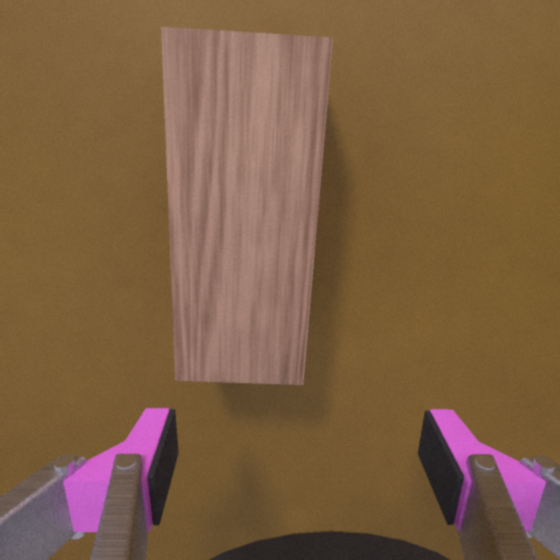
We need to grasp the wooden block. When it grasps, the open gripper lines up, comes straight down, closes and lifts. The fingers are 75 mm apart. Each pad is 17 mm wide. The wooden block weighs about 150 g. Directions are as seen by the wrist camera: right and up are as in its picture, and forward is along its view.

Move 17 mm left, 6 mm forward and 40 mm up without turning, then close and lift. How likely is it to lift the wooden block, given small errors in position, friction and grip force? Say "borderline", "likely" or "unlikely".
unlikely
